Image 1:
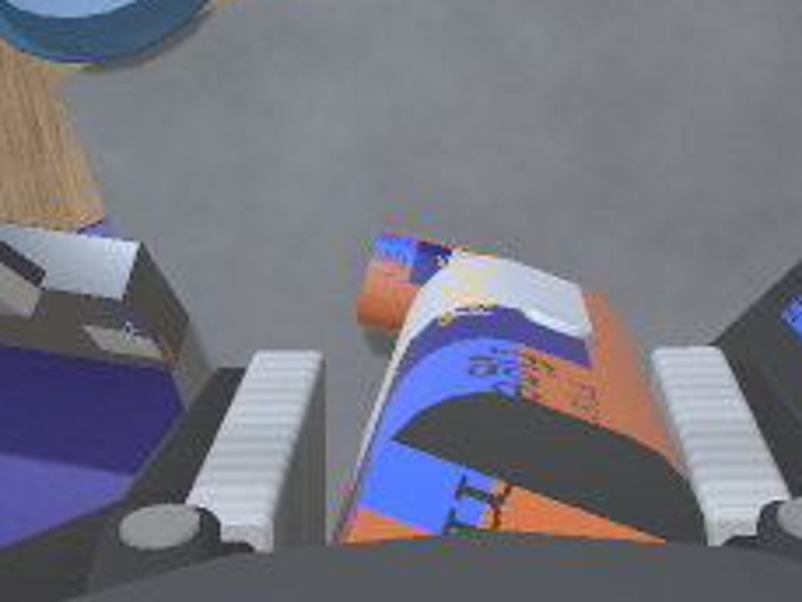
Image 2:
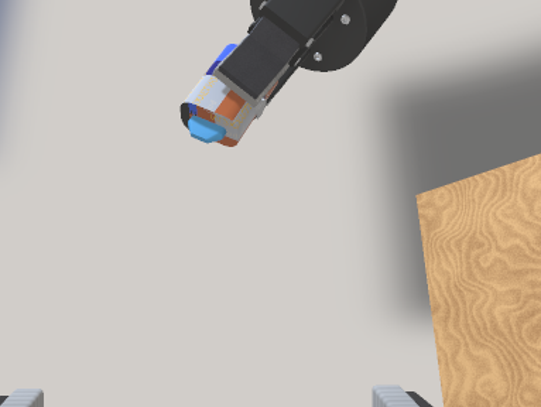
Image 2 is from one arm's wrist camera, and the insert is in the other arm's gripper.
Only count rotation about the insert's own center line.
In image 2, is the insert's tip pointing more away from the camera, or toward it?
toward
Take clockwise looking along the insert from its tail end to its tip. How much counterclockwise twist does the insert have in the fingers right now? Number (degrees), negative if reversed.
-20
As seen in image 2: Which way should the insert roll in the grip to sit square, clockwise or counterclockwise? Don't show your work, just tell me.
clockwise
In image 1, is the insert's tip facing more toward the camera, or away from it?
away
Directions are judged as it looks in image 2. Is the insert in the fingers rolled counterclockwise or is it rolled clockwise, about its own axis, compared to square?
counterclockwise
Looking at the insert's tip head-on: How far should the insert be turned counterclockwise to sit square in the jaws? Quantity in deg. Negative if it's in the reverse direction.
-20
